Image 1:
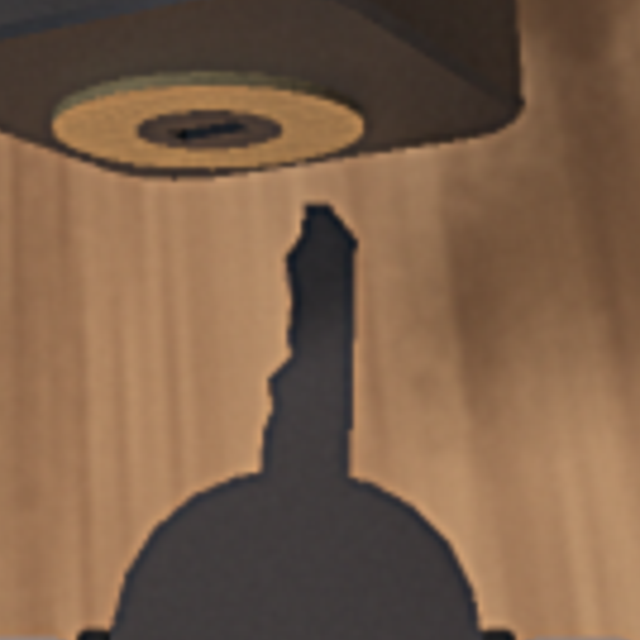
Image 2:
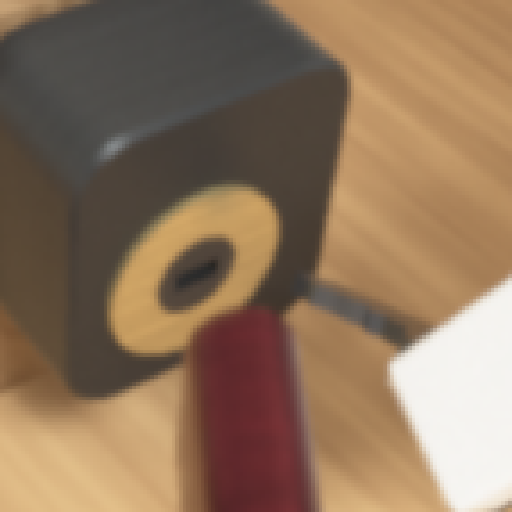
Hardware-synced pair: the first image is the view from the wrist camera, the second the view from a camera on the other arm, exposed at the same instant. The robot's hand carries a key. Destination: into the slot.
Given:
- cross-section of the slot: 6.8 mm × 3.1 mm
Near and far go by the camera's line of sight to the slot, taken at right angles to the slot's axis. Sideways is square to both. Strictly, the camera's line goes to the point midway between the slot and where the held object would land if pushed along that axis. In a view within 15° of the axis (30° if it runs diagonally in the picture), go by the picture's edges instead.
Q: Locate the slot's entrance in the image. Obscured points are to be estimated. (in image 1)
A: x=209, y=130
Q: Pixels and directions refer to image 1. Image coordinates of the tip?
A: x=316, y=212
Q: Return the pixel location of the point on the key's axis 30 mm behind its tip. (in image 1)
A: x=298, y=599
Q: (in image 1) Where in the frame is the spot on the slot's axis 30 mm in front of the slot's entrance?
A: x=208, y=507
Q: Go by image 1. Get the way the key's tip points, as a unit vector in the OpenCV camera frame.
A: [0.05, -0.76, 0.64]
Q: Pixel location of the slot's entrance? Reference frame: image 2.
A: x=196, y=275
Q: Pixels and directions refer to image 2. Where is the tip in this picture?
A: x=298, y=283
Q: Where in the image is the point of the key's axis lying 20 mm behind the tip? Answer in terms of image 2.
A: x=415, y=336
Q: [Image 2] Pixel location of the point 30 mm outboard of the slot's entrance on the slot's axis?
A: x=342, y=429
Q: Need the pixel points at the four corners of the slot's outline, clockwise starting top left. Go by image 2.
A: x=175, y=276, x=218, y=256, x=216, y=273, x=173, y=293
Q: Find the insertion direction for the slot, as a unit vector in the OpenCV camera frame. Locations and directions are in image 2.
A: [-0.55, -0.65, 0.52]
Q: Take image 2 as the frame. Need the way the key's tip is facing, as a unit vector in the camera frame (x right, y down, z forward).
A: [-0.62, -0.36, 0.69]
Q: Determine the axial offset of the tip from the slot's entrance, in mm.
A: 8.3 mm
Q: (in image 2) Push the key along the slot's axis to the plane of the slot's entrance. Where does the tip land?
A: x=260, y=244
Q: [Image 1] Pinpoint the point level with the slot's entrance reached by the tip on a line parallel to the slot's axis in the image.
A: x=314, y=112
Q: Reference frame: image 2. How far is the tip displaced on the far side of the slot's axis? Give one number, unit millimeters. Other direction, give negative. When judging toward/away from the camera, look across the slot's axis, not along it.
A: 5.5
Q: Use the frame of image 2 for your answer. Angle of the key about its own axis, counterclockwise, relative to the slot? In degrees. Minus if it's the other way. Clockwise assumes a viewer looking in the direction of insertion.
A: -28.8
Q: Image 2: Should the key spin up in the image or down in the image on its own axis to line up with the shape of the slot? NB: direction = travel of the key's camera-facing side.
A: down
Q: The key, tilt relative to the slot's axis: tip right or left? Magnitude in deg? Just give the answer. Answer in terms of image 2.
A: left, 15.1°
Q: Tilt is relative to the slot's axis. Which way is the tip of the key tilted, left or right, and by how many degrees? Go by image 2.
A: Left, 15.1 degrees
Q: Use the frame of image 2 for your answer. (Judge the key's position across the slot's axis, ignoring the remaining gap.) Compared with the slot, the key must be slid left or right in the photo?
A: Left
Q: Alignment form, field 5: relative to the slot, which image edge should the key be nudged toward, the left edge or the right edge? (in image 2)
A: Left edge
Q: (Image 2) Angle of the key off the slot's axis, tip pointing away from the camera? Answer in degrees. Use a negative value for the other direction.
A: 12.2
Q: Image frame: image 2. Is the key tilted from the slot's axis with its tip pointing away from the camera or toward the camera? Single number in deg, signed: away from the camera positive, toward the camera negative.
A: 12.2
